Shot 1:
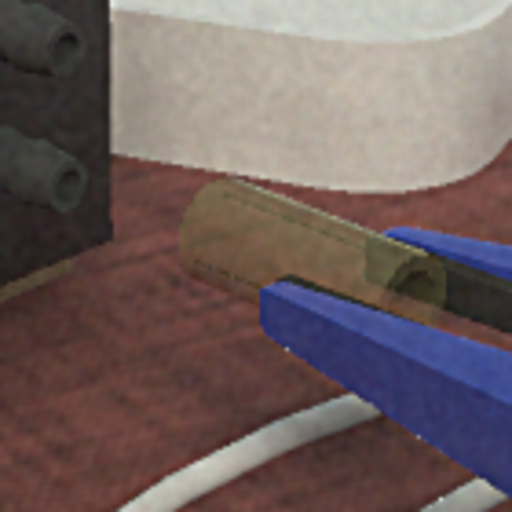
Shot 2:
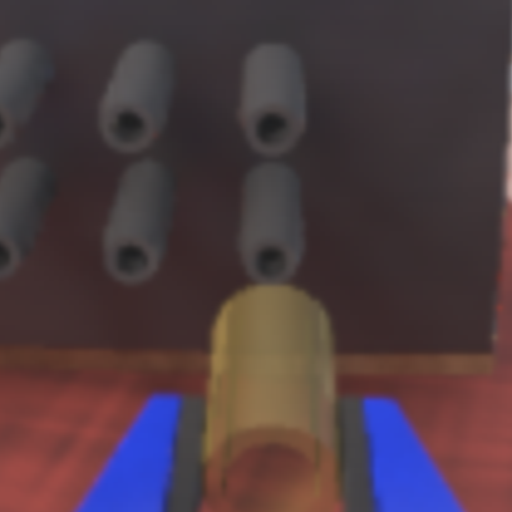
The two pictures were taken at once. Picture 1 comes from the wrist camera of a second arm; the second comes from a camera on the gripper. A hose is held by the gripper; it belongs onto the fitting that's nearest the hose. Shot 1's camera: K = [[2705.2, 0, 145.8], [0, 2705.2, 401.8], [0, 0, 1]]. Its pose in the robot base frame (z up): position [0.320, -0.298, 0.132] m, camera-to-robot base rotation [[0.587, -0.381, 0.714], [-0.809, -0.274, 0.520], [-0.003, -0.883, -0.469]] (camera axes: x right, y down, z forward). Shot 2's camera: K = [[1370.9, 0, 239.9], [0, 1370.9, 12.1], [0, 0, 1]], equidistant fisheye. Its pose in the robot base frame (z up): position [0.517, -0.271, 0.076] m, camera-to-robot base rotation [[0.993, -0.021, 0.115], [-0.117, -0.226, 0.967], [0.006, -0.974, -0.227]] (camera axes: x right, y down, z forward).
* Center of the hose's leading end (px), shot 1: [213, 228]
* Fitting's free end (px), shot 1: [68, 186]
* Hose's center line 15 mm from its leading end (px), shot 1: [321, 272]
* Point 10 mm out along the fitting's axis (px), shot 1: [133, 211]
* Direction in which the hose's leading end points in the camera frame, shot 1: [-0.72, -0.34, 0.61]
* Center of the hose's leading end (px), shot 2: [273, 335]
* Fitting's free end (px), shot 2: [270, 262]
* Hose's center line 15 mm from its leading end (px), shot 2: [272, 412]
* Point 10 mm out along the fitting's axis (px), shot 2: [270, 299]
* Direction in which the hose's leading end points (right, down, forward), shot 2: [0.03, -0.24, 0.97]
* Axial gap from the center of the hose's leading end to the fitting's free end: 21.5 mm
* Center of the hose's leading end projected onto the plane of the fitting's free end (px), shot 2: [273, 250]
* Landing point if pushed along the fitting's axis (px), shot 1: [70, 172]
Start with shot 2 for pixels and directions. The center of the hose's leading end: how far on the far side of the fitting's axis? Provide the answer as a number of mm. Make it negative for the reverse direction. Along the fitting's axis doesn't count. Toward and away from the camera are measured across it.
-1.5
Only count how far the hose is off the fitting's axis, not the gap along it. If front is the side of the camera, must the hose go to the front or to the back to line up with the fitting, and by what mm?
To the back, 1.5 mm.
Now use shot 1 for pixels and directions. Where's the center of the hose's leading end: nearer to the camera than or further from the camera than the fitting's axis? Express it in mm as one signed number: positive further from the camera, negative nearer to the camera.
-0.5
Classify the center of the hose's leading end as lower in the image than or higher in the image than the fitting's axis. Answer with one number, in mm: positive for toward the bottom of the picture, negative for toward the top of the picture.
-1.5
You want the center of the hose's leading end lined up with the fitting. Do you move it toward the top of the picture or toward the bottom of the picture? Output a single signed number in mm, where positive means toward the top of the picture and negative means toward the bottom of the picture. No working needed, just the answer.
-1.5
